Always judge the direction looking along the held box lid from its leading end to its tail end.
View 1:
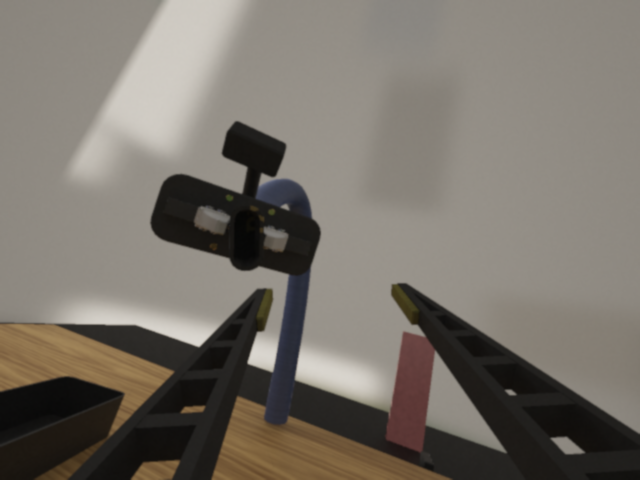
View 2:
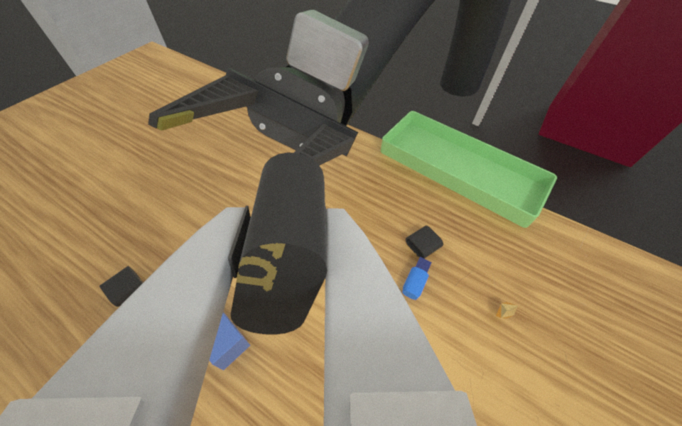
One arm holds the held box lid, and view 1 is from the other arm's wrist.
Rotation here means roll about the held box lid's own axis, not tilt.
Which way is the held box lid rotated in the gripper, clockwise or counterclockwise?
Counterclockwise

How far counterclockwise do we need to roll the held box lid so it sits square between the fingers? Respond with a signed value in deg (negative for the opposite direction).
-16
